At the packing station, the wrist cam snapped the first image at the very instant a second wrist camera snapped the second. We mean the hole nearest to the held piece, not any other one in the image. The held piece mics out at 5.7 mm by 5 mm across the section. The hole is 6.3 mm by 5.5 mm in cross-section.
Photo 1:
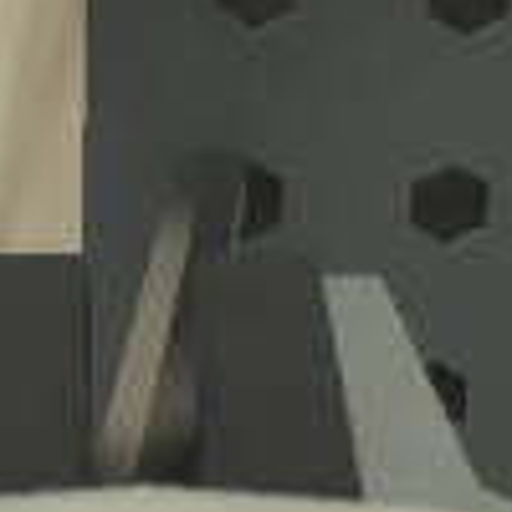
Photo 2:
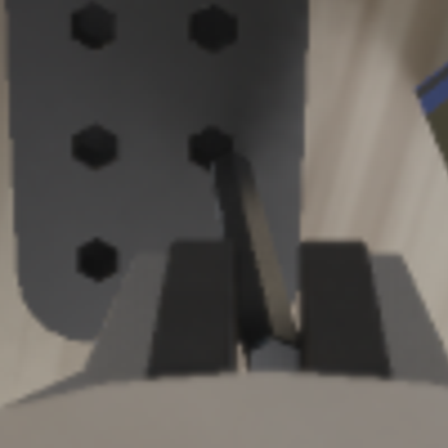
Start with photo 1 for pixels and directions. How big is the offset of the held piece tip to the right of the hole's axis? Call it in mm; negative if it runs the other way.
-2.3

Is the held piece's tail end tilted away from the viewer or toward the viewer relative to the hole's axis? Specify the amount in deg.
1° toward

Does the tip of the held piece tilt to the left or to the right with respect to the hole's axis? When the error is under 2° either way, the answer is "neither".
right

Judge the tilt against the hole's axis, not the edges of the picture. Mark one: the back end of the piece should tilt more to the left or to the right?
right

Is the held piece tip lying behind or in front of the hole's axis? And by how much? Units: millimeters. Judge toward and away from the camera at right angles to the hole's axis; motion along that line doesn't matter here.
2.5 mm in front

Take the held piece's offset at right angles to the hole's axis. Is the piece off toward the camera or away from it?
toward

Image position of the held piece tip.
[211, 179]

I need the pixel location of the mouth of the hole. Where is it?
[245, 201]

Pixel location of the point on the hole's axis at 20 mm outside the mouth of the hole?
[257, 304]

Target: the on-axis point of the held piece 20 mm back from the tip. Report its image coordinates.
[188, 280]

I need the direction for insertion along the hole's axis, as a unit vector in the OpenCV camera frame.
[0.00, -0.42, 0.91]

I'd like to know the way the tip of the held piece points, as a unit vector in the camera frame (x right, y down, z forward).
[0.10, -0.42, 0.90]

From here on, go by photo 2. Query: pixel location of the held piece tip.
[230, 170]

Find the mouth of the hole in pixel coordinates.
[210, 149]

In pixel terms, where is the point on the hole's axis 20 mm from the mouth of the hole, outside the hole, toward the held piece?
[203, 202]

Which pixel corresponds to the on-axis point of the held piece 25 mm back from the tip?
[246, 242]

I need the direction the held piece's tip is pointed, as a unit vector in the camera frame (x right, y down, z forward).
[-0.10, -0.43, 0.90]

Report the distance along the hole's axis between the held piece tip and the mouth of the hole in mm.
1.6 mm

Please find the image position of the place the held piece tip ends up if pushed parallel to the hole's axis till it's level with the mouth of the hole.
[230, 166]

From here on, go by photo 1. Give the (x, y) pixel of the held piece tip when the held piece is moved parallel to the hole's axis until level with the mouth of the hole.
[211, 172]
